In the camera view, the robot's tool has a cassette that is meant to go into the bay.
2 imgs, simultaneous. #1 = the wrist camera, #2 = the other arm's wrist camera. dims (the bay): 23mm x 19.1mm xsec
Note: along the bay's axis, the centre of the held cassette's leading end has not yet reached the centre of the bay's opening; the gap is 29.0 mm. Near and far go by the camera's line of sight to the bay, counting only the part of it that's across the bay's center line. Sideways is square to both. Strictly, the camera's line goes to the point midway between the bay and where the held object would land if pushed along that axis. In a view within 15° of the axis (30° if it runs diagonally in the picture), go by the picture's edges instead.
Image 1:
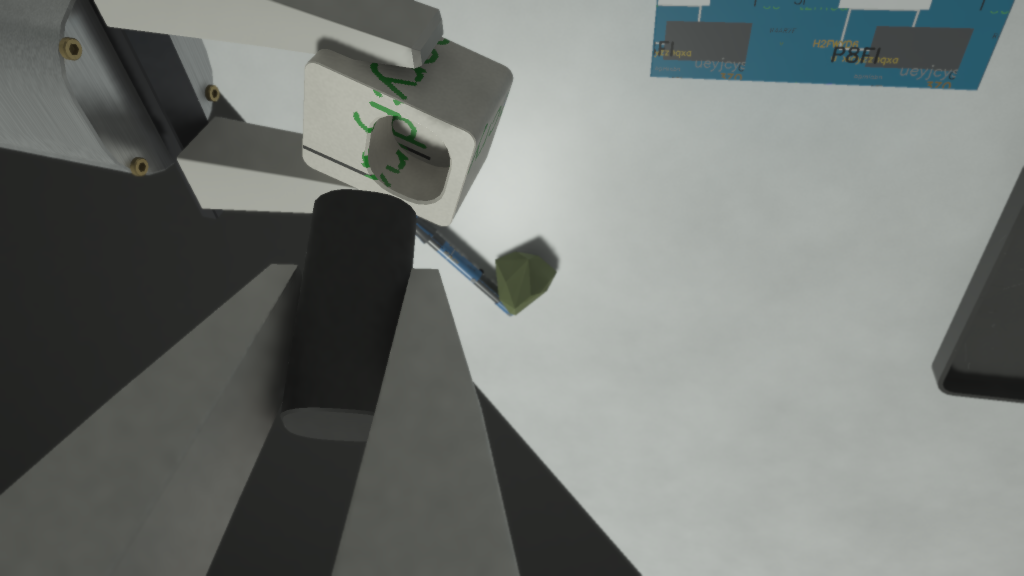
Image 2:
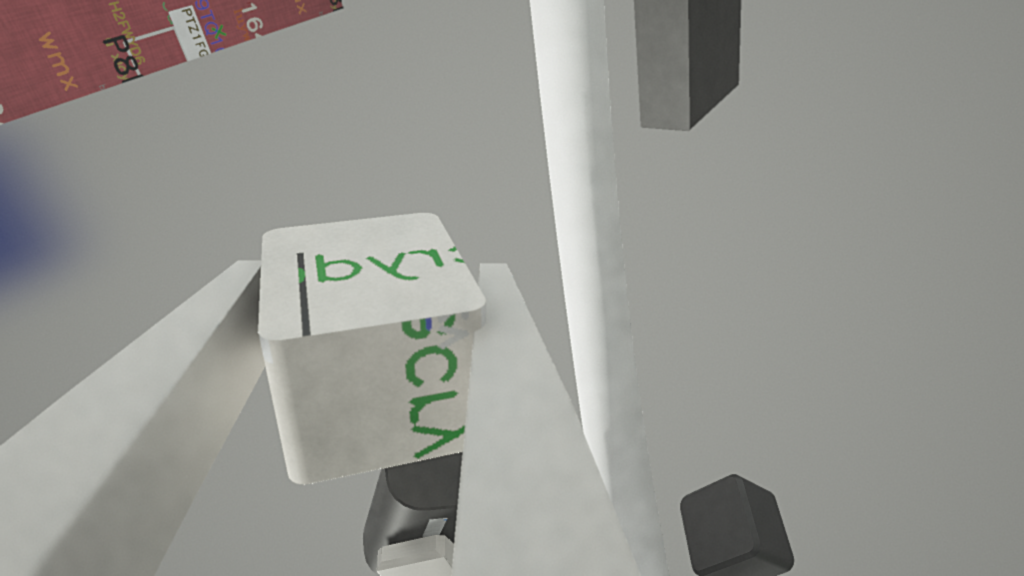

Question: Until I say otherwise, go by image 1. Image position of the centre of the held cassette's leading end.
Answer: (365, 221)

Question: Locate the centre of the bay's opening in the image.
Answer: (406, 162)

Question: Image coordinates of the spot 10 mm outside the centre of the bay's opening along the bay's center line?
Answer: (388, 190)

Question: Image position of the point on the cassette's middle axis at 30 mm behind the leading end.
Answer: (347, 376)

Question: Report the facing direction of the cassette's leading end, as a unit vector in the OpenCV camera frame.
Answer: [0.01, -0.91, 0.41]

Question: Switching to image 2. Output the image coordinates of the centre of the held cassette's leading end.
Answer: (436, 467)

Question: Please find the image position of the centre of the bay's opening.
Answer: (373, 374)

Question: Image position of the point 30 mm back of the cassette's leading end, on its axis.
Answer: (412, 527)

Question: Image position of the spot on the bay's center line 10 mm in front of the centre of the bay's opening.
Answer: (378, 416)

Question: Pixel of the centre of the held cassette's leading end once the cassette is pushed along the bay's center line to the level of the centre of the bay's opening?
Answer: (429, 357)

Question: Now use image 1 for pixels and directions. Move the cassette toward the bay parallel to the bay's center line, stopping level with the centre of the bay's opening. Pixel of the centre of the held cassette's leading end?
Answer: (426, 130)

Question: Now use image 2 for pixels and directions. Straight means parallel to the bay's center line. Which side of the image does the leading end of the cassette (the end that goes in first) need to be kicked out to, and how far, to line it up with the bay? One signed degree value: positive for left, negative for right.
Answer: 12°

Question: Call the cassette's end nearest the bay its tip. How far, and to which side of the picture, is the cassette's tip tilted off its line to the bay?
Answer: 12° to the right

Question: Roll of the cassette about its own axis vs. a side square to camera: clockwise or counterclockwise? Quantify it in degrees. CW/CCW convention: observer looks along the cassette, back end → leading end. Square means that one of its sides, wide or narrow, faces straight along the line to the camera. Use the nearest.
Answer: clockwise, 29°

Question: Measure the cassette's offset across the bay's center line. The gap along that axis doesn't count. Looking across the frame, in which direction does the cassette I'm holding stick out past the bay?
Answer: To the right.

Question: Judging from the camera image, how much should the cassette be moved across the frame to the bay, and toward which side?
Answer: 10.8 mm toward the left

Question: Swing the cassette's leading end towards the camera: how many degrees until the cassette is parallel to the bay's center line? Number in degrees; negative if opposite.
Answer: -20

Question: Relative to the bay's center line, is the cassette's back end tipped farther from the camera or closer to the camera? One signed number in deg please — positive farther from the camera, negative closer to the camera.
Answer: 20

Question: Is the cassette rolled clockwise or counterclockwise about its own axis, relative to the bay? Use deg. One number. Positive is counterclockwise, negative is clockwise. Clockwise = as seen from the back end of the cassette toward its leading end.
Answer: 2

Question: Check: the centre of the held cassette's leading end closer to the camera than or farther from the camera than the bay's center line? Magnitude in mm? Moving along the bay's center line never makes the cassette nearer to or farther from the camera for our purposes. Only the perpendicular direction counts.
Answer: farther, 3.9 mm

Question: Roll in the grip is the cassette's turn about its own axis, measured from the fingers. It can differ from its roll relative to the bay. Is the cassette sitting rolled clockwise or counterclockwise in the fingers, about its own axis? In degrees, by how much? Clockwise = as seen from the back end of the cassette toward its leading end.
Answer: clockwise, 10°
